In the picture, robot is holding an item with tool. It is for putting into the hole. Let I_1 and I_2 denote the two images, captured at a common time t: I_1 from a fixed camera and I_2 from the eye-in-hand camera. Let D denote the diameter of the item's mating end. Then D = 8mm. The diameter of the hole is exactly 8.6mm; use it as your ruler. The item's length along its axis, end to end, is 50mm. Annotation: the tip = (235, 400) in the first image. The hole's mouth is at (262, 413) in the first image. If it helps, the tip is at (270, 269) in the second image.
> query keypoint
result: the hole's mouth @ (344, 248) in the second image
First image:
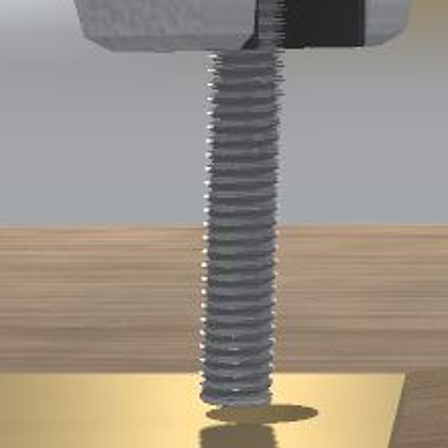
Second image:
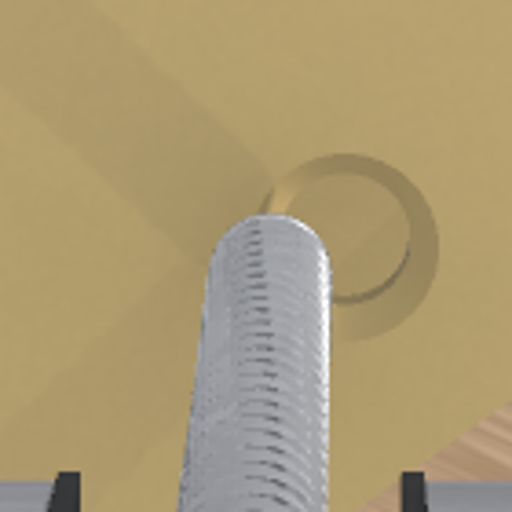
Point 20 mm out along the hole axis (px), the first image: (258, 226)
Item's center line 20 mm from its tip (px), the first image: (242, 210)
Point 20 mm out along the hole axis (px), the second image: (346, 388)
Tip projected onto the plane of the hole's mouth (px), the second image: (271, 256)
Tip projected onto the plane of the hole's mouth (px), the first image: (236, 420)
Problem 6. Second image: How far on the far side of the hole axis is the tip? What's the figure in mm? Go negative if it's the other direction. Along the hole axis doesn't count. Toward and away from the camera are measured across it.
+1
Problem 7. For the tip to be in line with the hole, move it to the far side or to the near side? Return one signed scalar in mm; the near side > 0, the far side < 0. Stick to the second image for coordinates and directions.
+1
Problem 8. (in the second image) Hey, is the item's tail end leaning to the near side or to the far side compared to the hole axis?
Far side
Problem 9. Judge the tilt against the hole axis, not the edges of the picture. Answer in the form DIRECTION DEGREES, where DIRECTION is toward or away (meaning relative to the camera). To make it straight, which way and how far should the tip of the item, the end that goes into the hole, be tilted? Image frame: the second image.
away 4
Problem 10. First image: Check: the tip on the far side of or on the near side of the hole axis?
Near side
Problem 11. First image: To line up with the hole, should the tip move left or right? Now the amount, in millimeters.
Right, 3 mm
